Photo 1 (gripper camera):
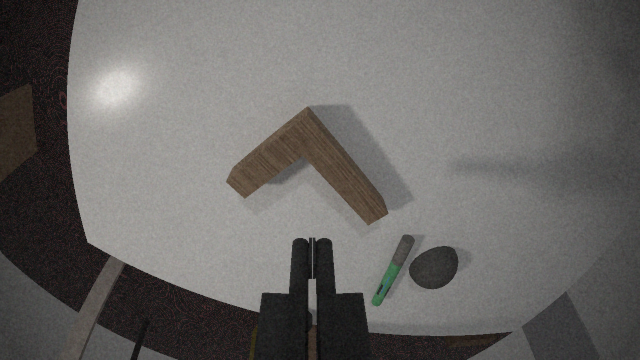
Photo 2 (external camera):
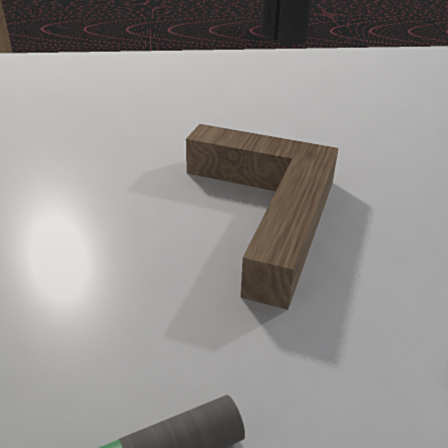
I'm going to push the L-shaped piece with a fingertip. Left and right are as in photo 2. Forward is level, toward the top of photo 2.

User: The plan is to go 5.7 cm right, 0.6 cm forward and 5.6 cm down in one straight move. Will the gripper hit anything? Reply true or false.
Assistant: false
